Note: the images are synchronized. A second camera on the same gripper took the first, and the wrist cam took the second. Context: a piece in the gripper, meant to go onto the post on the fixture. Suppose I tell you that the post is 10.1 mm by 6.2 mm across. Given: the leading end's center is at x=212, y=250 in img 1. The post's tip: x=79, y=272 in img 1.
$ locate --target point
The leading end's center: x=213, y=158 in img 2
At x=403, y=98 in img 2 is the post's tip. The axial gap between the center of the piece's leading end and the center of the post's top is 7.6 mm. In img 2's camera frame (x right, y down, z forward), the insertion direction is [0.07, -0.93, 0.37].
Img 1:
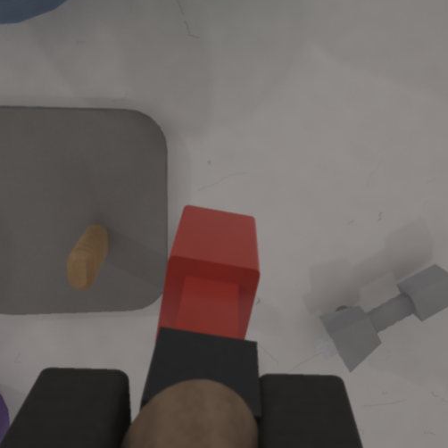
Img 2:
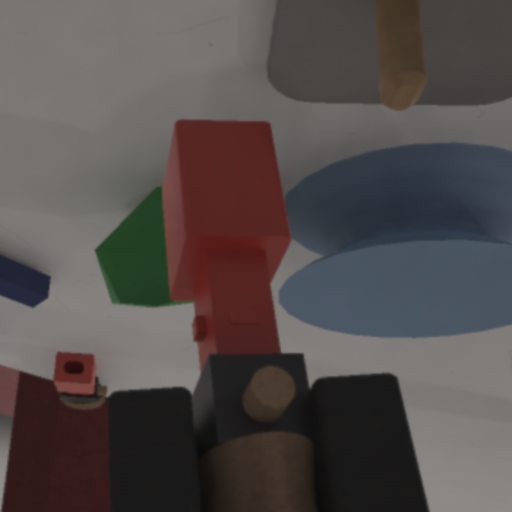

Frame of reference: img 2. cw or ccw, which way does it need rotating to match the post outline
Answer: ccw
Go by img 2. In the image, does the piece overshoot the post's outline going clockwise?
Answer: Yes.
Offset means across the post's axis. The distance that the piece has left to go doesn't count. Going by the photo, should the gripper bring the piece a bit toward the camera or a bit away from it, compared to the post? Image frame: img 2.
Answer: A bit toward the camera, 3 mm.
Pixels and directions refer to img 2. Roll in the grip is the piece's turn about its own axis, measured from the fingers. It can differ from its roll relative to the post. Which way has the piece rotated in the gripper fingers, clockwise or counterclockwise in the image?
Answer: Clockwise
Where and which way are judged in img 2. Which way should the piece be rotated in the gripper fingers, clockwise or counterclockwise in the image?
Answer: Counterclockwise
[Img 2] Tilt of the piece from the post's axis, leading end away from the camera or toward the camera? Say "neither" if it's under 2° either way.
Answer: Away
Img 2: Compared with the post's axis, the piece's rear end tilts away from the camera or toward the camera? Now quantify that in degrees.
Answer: Toward, 7°
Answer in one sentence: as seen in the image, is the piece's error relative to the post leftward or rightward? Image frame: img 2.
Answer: Its error is leftward.
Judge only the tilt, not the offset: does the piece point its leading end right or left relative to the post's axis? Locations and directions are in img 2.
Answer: Left
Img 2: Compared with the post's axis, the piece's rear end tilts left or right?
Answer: Right
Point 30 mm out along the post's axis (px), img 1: x=42, y=341
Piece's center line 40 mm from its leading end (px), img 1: x=197, y=385
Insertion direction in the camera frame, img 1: [-0.14, -0.21, 0.97]
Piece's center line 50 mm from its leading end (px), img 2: x=248, y=440
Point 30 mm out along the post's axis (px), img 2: x=416, y=267
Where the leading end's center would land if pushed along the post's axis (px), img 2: x=214, y=121
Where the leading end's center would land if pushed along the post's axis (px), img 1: x=210, y=239
